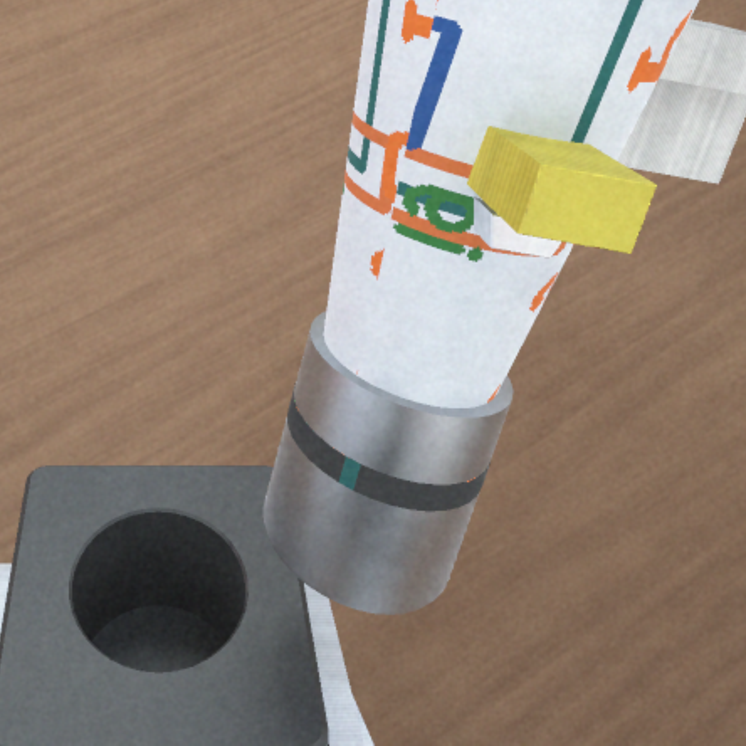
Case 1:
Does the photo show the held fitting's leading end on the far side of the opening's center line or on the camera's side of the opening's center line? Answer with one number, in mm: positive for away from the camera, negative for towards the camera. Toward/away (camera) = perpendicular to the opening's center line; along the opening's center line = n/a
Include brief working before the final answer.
Tip at (352, 541), opening at (158, 582)
Gap along the axis ≈ 13.9 mm
Pushed straight in, it lands at (338, 631)
Its miss has a component of 21.2 px towards the camera
Scale that way ≈ 8.55 px/mm
Offset = 21.2 / 8.55 = 2.5 mm
Answer: -2.5

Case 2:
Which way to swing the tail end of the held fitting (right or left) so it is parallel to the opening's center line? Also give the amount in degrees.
9° left

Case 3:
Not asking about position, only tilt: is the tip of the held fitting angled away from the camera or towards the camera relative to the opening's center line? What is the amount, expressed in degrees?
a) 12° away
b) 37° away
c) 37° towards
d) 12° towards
d
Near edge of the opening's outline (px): (143, 668)
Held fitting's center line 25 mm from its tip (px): (421, 316)
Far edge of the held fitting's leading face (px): (344, 484)
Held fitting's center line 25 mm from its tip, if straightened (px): (382, 341)
